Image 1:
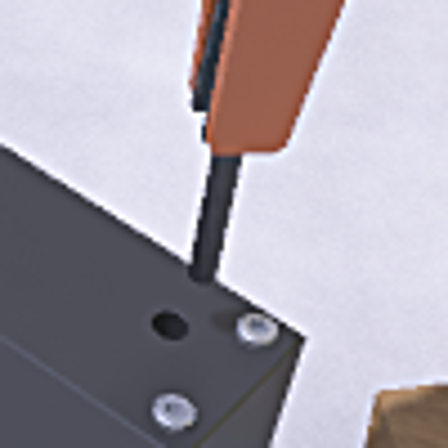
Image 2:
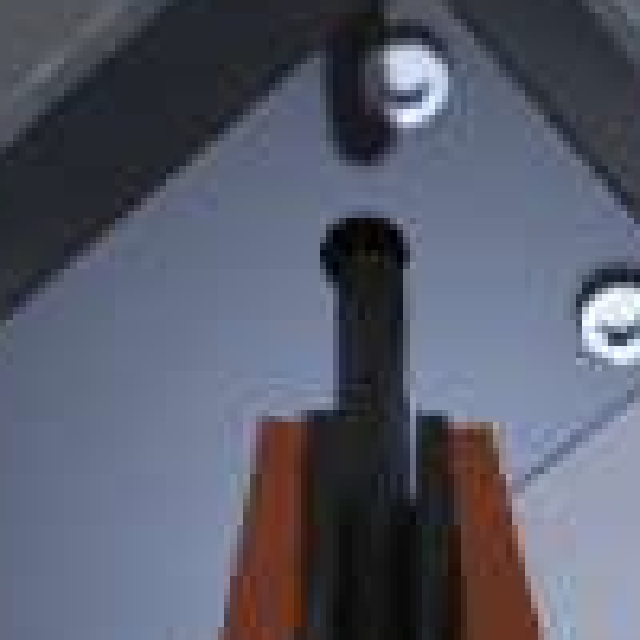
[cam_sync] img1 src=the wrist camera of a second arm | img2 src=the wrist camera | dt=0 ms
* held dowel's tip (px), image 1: (202, 273)
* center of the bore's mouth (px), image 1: (170, 324)
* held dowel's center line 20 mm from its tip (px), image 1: (223, 174)
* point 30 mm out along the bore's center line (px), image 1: (210, 179)
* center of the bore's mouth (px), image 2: (364, 255)
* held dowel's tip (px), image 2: (370, 282)
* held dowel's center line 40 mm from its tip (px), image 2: (372, 593)
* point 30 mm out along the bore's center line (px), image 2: (365, 437)
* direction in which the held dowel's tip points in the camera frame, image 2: [0.02, -0.50, 0.87]
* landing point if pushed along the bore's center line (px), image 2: (369, 220)
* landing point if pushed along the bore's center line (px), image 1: (187, 325)

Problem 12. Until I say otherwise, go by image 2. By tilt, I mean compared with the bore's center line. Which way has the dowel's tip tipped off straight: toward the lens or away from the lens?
Toward the lens, by 3°.

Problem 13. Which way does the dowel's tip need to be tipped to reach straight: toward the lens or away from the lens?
Away from the lens, by 3°.

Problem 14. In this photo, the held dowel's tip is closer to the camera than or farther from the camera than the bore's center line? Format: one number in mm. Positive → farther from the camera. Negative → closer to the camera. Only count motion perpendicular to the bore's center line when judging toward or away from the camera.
-2.4
